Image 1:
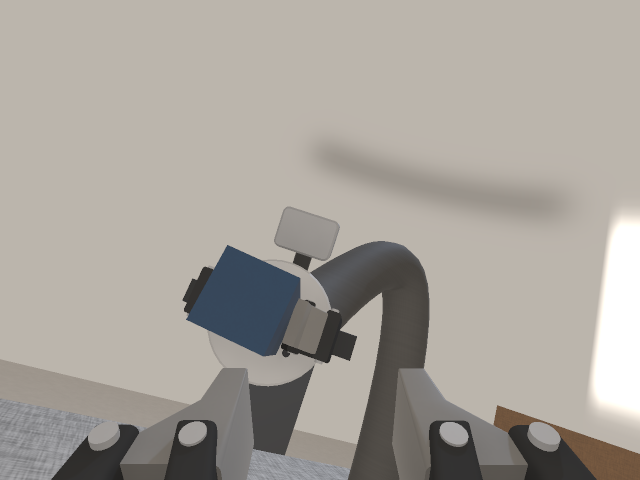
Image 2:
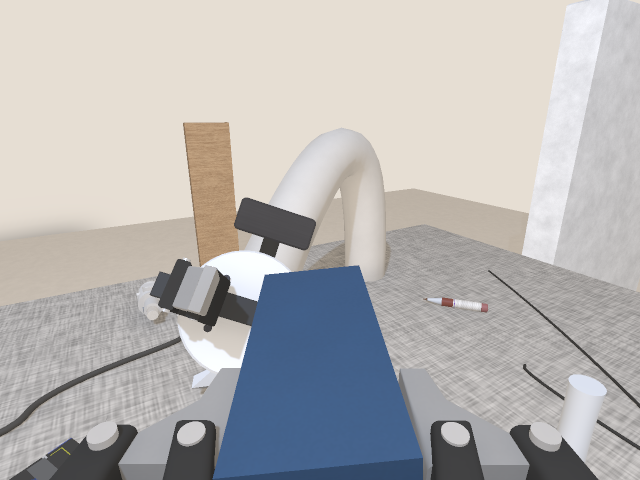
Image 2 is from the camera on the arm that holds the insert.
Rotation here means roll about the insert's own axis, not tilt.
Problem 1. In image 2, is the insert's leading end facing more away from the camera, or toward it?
Away
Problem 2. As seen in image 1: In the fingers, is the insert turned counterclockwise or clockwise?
Clockwise
